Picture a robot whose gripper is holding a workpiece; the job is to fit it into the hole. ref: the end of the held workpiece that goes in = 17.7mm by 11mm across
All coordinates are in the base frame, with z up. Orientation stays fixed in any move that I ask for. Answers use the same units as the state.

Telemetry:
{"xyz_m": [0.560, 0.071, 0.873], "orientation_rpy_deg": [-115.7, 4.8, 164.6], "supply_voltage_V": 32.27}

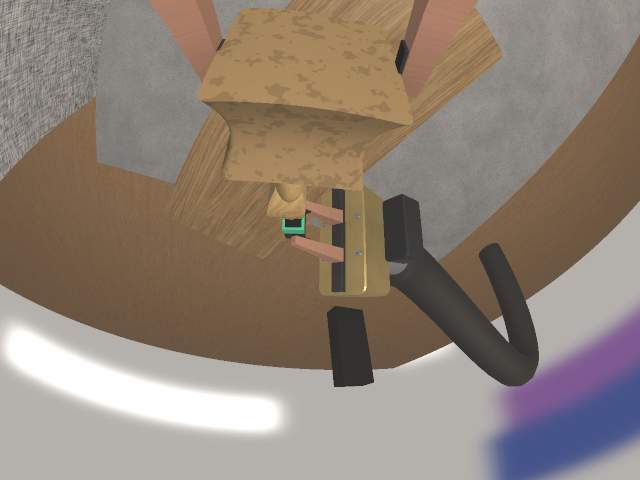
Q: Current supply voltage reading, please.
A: 32.27 V
